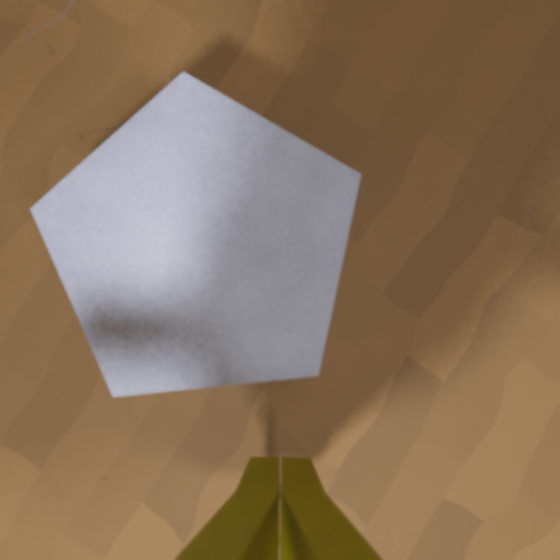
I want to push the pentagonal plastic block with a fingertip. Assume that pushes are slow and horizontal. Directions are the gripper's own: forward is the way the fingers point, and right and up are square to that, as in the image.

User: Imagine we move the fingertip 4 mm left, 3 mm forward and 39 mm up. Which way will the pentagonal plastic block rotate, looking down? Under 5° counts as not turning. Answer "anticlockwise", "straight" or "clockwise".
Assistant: anticlockwise

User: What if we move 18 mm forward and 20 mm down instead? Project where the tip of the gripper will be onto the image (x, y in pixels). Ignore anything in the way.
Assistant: (279, 532)
